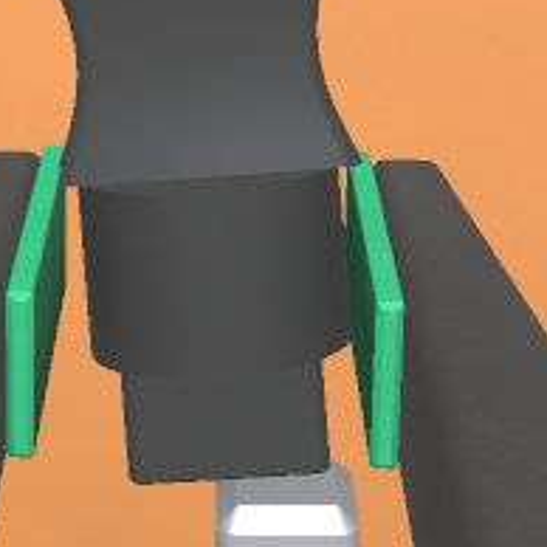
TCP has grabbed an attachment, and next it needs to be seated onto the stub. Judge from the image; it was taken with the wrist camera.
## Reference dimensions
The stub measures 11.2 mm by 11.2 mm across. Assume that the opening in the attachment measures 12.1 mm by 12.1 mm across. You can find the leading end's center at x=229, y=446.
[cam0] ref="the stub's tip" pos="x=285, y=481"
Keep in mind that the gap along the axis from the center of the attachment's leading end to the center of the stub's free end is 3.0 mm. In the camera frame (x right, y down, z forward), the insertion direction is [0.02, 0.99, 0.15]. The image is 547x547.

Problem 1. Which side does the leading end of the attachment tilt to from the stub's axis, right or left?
Right

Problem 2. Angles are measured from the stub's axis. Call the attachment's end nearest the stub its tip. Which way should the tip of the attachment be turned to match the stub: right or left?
Left

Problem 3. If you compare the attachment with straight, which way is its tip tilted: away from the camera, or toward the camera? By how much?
Toward the camera, 8 degrees

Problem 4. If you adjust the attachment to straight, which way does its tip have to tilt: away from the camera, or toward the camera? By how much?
Away from the camera, 8 degrees
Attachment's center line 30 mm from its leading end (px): x=199, y=72
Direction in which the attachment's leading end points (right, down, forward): [0.08, 1.00, 0.01]
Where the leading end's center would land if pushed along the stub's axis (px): x=230, y=481
